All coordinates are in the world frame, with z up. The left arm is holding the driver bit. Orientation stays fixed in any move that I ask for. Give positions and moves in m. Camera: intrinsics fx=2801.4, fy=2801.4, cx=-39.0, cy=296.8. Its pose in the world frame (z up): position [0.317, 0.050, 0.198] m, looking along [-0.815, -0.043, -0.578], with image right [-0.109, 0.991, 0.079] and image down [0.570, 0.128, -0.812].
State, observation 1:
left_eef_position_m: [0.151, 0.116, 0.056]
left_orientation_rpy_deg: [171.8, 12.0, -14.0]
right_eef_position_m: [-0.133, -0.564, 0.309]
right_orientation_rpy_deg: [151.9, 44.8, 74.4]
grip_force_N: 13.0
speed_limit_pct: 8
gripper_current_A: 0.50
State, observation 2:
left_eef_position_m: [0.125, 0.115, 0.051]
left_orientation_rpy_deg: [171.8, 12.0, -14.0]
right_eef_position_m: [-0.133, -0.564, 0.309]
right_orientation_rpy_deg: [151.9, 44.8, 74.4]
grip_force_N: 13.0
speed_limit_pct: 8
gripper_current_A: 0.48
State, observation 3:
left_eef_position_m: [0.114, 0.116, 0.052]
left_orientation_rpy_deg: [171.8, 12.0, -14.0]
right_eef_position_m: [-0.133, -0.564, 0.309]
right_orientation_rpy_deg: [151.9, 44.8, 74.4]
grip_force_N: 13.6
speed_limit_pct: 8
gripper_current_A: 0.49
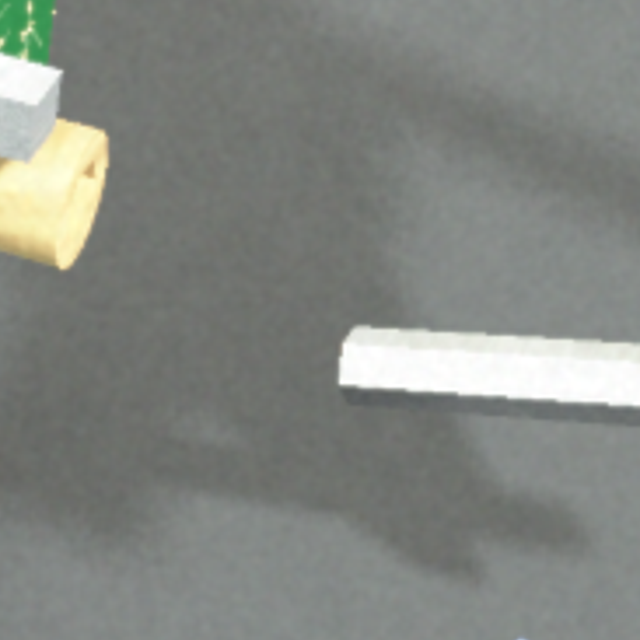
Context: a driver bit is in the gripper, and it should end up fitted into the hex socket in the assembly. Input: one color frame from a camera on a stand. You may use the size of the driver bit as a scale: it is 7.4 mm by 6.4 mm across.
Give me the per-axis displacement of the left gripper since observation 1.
[-0.037, 0.000, -0.004]
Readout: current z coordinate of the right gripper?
0.309
